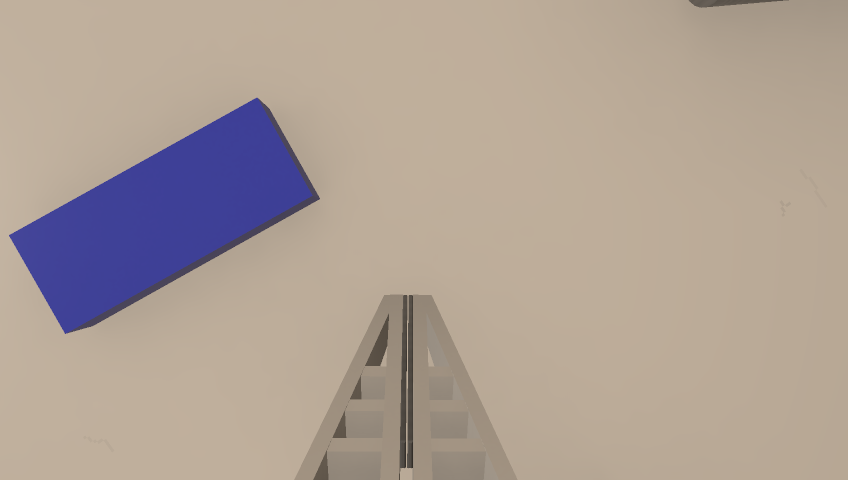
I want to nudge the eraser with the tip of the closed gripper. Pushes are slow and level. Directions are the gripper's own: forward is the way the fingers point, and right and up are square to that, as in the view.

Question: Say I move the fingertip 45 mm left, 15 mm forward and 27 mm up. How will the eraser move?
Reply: It slides, and turns counterclockwise by about 45° (seen from above).

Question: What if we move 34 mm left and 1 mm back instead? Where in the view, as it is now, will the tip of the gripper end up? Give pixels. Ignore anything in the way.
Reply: (230, 307)
